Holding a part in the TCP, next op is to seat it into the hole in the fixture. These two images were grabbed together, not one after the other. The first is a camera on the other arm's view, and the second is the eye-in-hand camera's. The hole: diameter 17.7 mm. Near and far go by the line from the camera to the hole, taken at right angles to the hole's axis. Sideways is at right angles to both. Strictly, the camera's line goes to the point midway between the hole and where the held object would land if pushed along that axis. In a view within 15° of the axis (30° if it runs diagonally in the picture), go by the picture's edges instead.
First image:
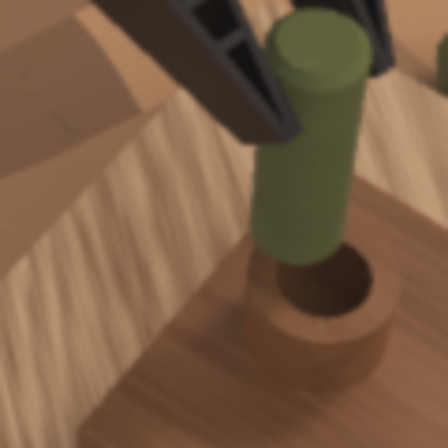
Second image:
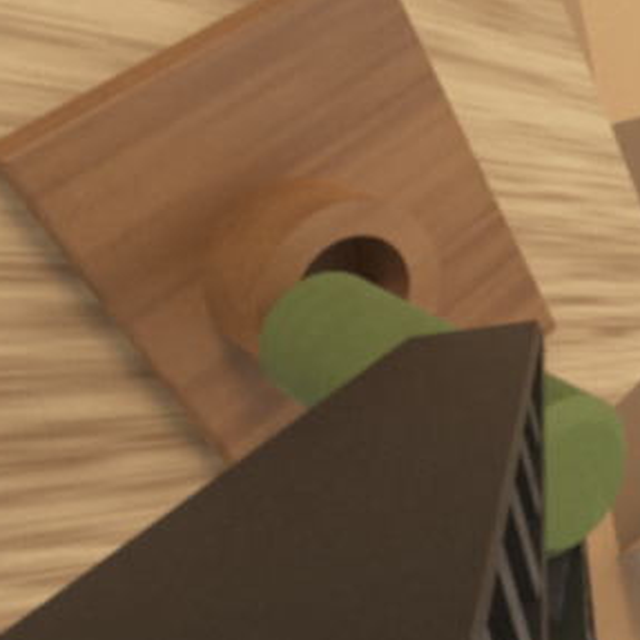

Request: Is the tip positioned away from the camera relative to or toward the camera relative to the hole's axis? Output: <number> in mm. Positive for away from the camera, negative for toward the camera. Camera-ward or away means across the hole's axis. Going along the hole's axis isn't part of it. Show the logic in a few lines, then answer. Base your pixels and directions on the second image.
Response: The second image: tip at (316, 330), hole at (354, 295)
The first image: tip at (296, 231), hole at (324, 276)
Let g be the gap along the axis, d the offset away from the second image's camera, and s the offset downward in the second image
s ≈ 6.4 mm
In the second image it looks -2.0 mm out along the axis: 0.55 g + 0.84 d - 0.03 s = -2.0
In the first image it looks 7.3 mm out along the axis: 0.56 g - 0.83 d + 0.02 s = 7.3
Solving: g = 4.9 mm, d = -5.3 mm
Final answer: -5.3
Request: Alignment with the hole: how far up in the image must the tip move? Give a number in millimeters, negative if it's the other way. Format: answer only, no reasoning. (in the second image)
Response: +6.4
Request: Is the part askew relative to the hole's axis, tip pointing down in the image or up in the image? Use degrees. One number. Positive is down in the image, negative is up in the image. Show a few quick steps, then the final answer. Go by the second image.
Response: Tip at (316, 330)
50 mm back along its center line: (553, 472)
If it were straight, that would be at (552, 467)
The difference has a component of 3.7 px down in the image
At about 10.37 px/mm, that's 3.7 / 10.37 = 0.4 mm
Its tail end leans asin(0.4 / 50) = 0° that way
Final answer: 0
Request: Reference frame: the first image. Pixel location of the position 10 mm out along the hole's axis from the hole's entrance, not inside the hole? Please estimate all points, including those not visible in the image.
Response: (329, 245)
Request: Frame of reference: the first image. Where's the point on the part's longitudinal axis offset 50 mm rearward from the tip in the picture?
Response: (316, 54)
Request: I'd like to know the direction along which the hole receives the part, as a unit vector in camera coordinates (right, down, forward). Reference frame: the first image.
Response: [0.02, 0.39, 0.92]
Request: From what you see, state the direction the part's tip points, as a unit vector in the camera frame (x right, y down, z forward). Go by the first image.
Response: [0.03, 0.38, 0.92]
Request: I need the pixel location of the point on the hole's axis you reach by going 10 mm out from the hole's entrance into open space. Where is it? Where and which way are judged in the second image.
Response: (391, 314)
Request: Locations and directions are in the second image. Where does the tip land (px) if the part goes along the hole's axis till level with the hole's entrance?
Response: (299, 320)
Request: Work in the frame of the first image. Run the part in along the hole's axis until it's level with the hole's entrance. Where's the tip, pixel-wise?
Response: (294, 246)
